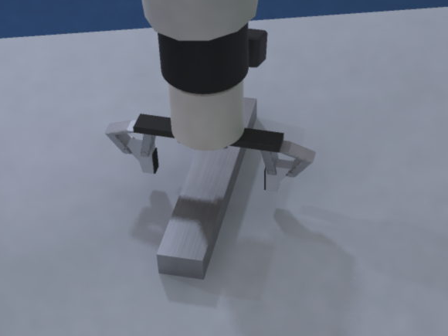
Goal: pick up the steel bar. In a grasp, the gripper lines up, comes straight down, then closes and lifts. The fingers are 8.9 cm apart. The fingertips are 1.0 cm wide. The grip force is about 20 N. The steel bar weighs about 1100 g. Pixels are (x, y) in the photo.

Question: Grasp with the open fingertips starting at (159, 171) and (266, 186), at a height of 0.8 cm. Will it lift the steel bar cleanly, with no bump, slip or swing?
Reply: Yes
